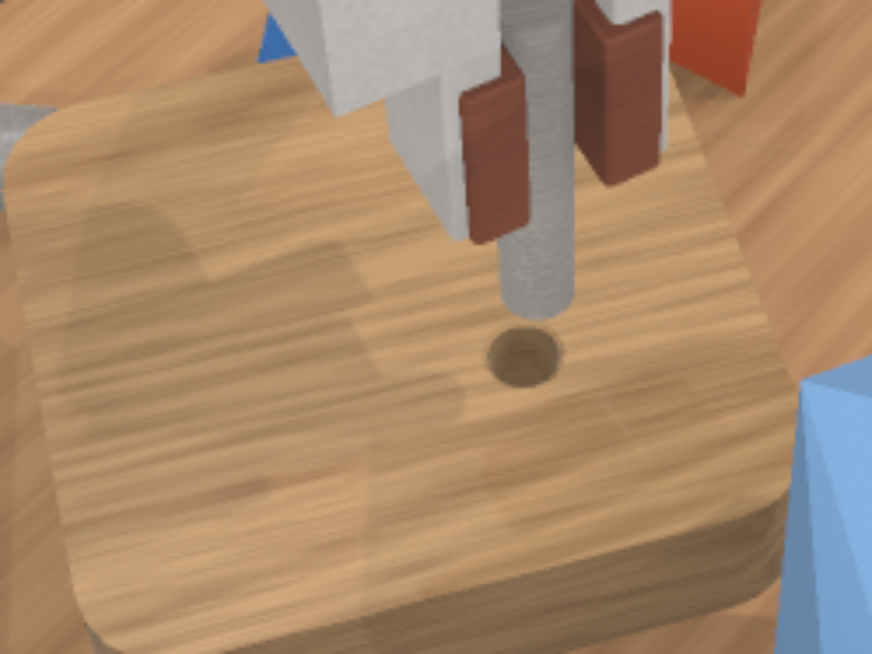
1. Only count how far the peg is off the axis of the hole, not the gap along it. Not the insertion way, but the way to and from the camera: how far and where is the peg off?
4.3 mm too close to the camera
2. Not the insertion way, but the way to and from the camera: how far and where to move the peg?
4.3 mm farther from the camera
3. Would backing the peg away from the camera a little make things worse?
No
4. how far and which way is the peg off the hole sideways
1.9 mm right
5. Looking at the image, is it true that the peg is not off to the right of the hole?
No
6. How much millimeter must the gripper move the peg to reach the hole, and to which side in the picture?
1.9 mm to the left
